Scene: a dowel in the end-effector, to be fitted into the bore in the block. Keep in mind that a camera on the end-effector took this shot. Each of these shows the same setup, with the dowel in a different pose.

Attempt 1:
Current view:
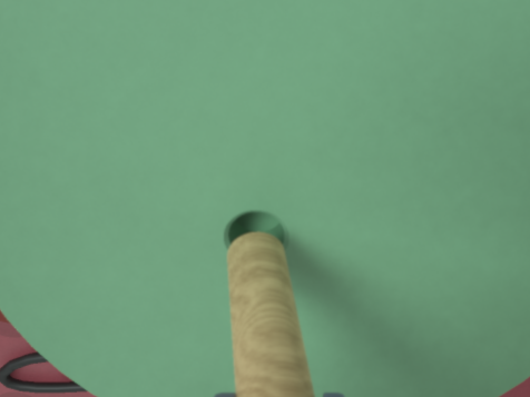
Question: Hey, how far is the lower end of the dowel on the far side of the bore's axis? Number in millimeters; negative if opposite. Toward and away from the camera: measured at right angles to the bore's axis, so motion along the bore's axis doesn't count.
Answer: 0
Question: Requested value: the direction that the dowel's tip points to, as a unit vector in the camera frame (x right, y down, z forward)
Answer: [-0.16, -0.52, 0.84]
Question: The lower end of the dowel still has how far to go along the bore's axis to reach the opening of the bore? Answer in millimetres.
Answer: 5 mm

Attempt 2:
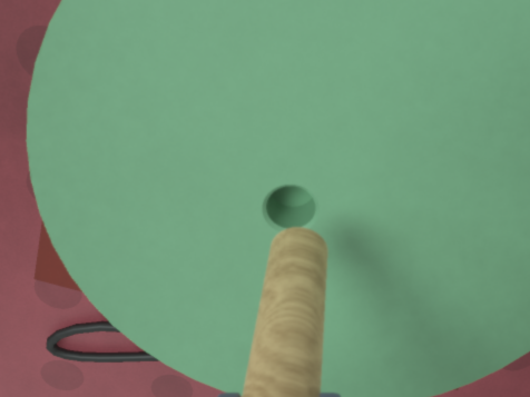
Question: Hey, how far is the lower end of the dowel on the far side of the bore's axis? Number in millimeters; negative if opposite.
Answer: -4
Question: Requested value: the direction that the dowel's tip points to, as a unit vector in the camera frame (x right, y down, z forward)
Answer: [0.05, -0.55, 0.83]
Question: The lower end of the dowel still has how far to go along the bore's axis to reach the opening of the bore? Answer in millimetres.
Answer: 22 mm

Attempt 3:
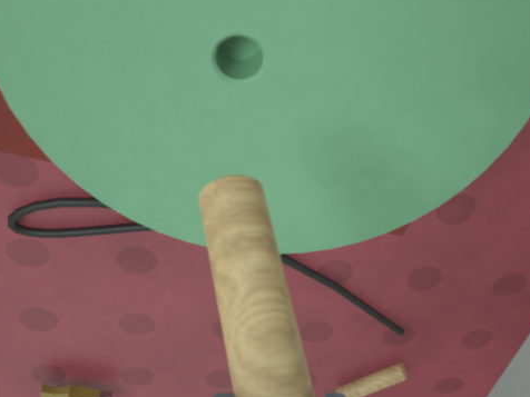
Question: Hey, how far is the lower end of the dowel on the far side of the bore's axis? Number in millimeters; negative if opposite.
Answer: -2
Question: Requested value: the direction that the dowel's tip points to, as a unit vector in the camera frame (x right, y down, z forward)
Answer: [-0.24, -0.85, 0.47]
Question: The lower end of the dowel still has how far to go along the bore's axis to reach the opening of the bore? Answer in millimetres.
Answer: 52 mm

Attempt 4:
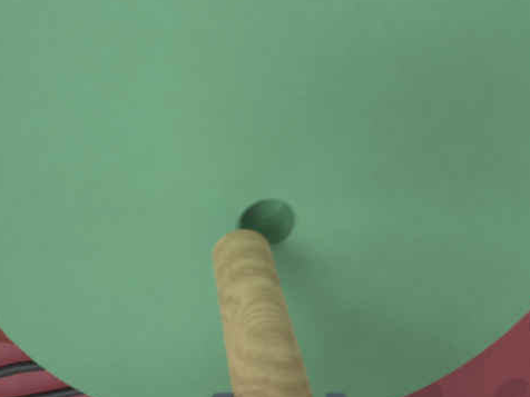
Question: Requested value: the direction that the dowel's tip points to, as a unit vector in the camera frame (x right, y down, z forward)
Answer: [-0.23, -0.53, 0.81]
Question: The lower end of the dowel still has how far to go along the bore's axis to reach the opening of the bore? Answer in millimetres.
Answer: 7 mm

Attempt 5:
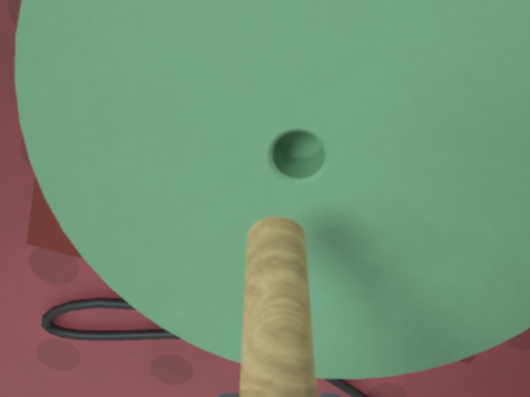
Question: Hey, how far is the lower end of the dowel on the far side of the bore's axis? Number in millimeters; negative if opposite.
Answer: 7
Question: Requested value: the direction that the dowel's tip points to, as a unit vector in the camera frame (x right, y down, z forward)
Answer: [-0.06, -0.61, 0.79]
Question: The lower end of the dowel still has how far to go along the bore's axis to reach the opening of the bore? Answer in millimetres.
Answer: 20 mm

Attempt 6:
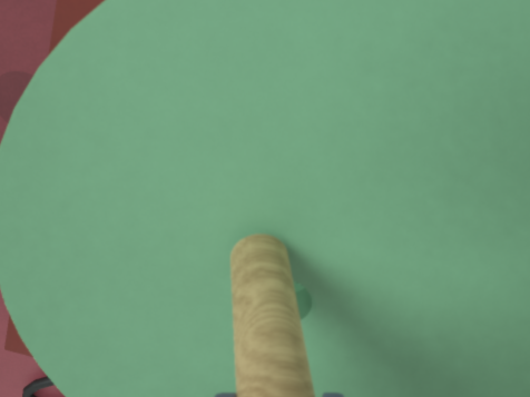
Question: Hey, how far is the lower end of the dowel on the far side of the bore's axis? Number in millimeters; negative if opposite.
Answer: -12
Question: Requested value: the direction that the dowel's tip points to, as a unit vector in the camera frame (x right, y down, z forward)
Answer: [-0.15, -0.51, 0.85]
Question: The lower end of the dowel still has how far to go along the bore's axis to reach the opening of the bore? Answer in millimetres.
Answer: 1 mm

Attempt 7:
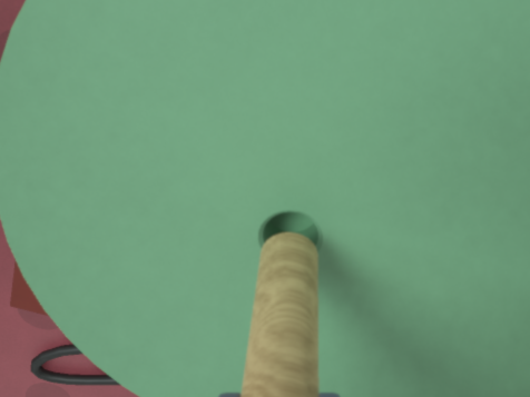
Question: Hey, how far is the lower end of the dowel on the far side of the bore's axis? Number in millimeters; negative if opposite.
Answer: 0
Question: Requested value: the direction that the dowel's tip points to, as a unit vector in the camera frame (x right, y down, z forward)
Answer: [0.00, -0.52, 0.86]
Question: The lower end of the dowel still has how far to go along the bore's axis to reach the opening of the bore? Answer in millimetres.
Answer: 6 mm

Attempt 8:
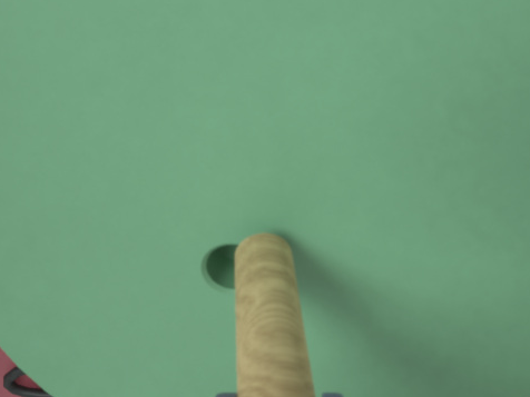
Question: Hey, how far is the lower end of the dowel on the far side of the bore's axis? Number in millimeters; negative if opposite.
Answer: -7
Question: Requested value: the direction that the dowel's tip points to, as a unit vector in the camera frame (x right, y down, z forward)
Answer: [-0.13, -0.51, 0.85]
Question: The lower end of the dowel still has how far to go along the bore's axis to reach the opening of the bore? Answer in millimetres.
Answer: 3 mm
